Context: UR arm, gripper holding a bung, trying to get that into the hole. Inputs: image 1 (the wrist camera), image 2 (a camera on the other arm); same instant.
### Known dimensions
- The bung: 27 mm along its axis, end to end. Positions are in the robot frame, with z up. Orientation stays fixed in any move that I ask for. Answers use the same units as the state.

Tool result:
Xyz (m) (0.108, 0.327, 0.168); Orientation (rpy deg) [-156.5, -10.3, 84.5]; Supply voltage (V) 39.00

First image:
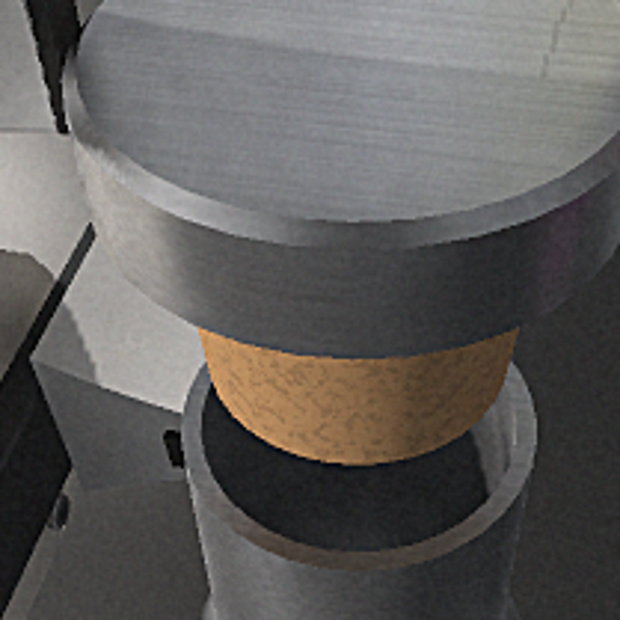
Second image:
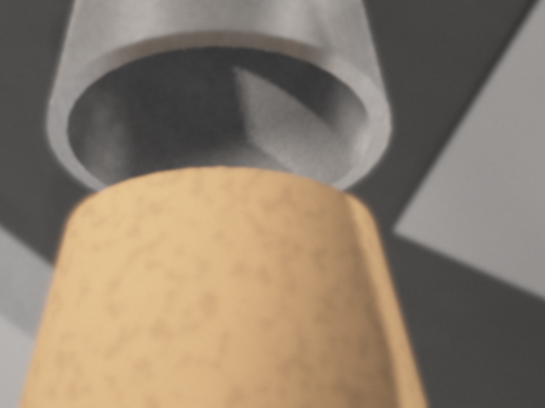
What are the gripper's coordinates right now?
(0.108, 0.327, 0.168)
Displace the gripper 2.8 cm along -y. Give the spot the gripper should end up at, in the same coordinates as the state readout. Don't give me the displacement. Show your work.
Now at (0.108, 0.327, 0.168)
Move by (0.000, -0.028, 0.000)
x: 0.108 + 0.000 = 0.108
y: 0.327 - 0.028 = 0.299
z: 0.168 + 0.000 = 0.168
So: (0.108, 0.299, 0.168)
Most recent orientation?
[-156.5, -10.3, 84.5]
